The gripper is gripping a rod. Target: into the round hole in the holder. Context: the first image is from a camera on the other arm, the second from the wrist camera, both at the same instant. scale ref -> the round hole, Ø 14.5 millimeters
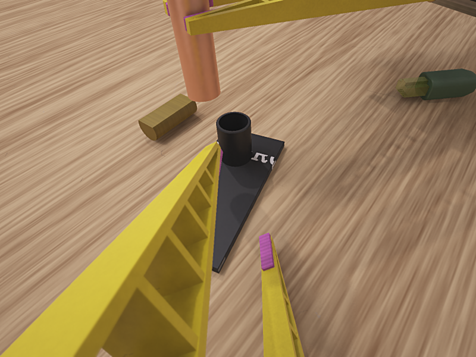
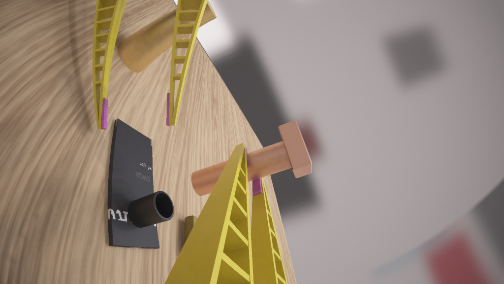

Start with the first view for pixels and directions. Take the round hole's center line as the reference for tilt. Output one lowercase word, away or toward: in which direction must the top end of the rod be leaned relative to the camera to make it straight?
toward
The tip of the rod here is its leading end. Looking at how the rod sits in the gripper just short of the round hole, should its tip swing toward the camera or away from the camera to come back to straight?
Its tip should swing 3° away from the camera.
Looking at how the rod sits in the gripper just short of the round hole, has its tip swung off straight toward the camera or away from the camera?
Its tip has swung 3° toward the camera.
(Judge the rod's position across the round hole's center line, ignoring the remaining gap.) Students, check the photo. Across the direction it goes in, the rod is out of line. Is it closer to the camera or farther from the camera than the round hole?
Closer
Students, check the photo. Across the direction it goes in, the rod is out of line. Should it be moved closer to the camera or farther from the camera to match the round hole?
Farther
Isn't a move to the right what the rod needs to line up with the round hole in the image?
Yes
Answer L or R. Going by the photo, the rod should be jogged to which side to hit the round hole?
R
